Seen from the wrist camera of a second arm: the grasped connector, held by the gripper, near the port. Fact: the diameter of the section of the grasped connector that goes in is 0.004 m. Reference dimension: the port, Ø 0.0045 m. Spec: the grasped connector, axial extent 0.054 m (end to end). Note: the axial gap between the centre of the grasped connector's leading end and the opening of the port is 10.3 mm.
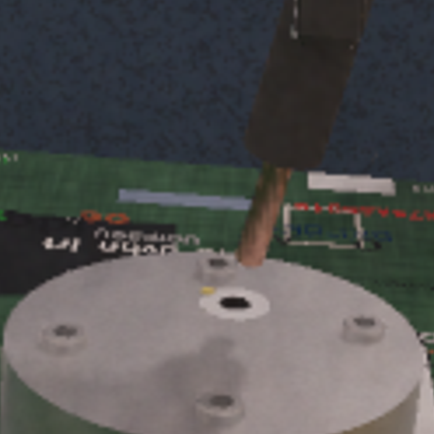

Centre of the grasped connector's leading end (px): (247, 262)
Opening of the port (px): (235, 303)
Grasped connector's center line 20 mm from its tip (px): (286, 136)
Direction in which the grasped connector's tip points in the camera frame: [-0.32, 0.87, 0.38]
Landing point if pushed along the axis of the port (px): (241, 329)
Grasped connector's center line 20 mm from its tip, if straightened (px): (261, 125)

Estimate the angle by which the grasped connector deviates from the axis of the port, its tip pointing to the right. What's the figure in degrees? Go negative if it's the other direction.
-10

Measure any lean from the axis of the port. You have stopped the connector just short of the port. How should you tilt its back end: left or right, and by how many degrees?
Left, 10°

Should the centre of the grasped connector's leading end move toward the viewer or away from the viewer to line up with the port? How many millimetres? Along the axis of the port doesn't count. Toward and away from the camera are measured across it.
Away, 8.0 mm

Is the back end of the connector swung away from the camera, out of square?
No
